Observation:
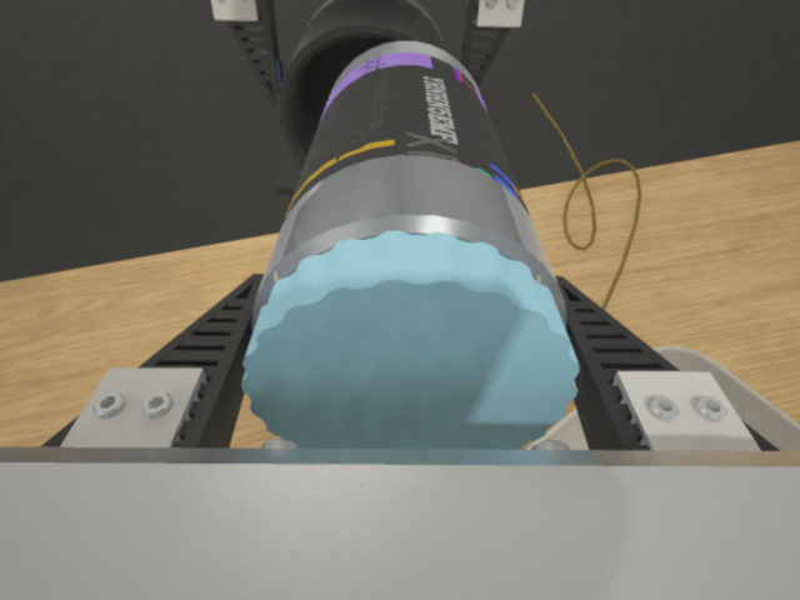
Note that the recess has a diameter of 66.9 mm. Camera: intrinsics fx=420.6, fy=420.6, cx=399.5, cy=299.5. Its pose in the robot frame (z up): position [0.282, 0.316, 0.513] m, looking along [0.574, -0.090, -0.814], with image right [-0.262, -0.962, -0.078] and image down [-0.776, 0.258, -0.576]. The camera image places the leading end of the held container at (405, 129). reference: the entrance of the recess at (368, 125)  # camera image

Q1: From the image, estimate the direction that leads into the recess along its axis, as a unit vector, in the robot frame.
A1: [0.96, -0.26, -0.11]
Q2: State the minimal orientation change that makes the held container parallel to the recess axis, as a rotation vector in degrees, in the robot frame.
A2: [-1, -5, 0]
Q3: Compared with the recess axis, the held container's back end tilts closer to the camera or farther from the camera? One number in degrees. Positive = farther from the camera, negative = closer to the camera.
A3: -5
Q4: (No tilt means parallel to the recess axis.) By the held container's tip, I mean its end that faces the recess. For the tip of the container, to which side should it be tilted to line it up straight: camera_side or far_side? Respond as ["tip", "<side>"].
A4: ["tip", "camera_side"]
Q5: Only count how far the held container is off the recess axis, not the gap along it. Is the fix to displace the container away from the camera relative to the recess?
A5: Yes
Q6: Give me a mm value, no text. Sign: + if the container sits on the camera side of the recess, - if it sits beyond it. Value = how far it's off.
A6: 2.9
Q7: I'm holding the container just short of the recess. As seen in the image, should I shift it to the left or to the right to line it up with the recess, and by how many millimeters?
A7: To the left, 15.5 mm
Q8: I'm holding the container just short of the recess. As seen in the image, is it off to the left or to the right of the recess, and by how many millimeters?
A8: To the right, 15.5 mm
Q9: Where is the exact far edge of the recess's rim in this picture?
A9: (367, 191)
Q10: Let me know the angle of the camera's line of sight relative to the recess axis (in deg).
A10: 26
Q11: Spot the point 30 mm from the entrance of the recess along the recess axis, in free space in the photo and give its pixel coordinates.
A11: (364, 162)
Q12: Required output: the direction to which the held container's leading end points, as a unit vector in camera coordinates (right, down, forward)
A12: [0.00, -0.69, 0.73]
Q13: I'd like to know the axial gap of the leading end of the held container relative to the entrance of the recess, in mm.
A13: 7.0
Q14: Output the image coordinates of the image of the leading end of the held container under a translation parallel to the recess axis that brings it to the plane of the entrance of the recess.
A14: (404, 121)
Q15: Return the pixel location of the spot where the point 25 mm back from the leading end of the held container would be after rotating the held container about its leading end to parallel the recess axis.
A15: (405, 161)
